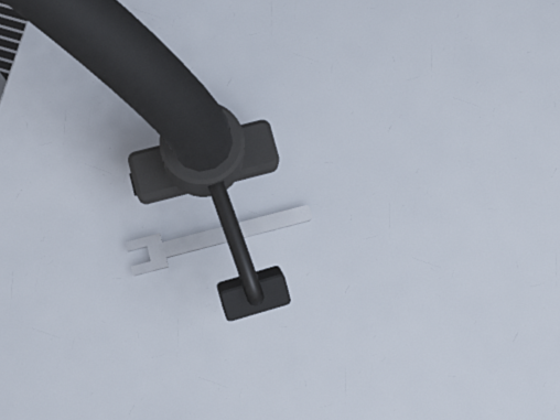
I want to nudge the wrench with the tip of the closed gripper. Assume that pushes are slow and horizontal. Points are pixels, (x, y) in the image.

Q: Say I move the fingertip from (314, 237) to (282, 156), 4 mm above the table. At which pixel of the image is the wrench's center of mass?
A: (212, 237)

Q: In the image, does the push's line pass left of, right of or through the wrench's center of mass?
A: Right of it

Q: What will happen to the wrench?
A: It slides, and turns counterclockwise by about 35° (seen from above).
